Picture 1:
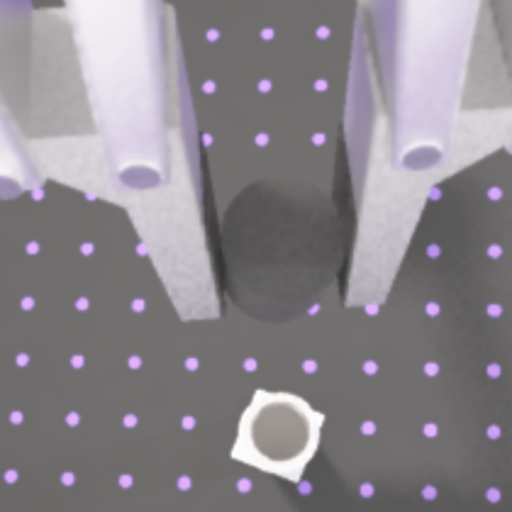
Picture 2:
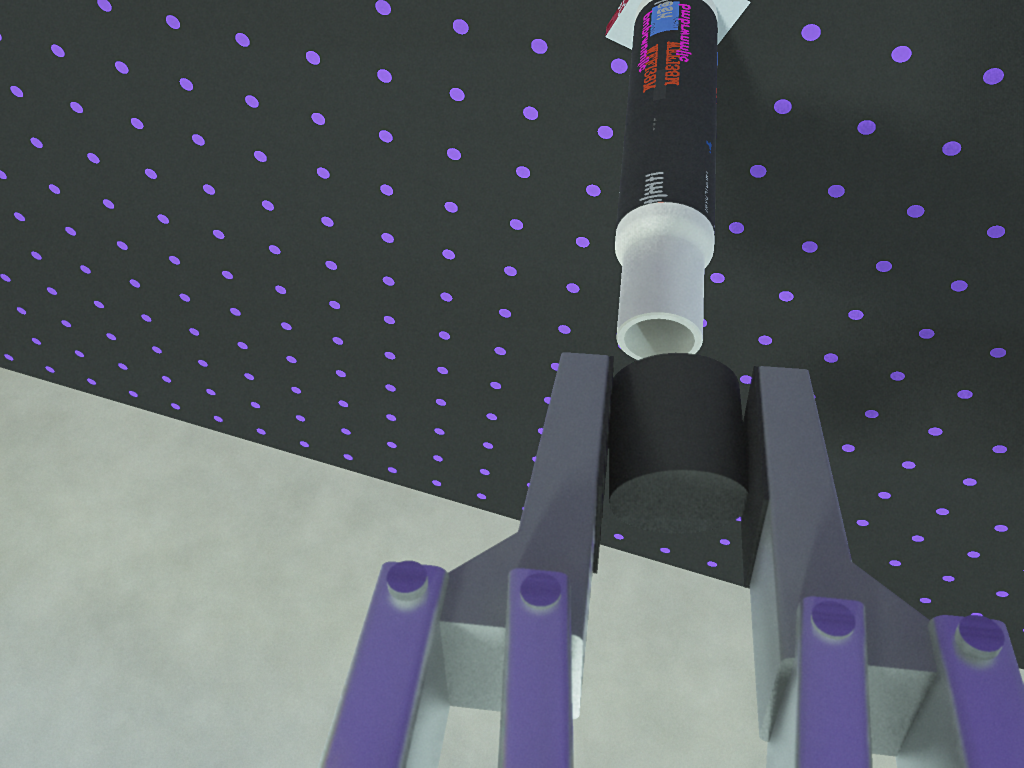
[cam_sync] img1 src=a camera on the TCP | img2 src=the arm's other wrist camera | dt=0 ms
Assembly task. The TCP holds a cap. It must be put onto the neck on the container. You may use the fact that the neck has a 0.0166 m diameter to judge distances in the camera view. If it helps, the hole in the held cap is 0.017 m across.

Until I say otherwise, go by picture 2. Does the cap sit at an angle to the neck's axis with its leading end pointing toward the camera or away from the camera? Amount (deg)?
0°

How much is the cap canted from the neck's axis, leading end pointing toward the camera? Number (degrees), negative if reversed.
0

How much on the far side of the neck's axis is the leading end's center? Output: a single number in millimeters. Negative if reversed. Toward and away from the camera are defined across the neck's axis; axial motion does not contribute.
-28.6

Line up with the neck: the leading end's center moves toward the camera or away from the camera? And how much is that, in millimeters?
away, 28.6 mm

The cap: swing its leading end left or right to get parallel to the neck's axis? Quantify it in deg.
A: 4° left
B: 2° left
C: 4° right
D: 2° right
C

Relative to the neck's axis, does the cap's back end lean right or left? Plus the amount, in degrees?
right, 4°

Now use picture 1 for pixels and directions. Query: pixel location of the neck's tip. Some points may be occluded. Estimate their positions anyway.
(280, 431)

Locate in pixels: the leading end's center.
(274, 269)

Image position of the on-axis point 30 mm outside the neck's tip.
(281, 428)

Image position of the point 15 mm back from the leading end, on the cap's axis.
(281, 246)

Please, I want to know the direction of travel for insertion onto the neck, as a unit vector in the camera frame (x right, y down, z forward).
[-0.06, 0.07, 1.00]

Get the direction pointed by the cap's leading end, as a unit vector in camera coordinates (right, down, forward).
[-0.14, 0.08, 0.99]

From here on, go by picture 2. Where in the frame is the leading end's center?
(673, 389)

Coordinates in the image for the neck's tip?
(659, 340)

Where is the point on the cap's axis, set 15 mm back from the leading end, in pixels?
(677, 476)

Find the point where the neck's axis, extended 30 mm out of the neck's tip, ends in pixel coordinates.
(652, 476)

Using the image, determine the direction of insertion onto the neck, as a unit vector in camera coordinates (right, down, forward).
[0.13, -0.83, 0.55]

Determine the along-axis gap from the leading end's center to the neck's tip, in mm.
30.5 mm

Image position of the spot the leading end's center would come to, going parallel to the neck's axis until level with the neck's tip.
(679, 239)

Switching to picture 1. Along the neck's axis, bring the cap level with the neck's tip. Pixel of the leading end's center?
(274, 302)

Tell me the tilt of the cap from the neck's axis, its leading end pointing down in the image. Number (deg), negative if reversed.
0
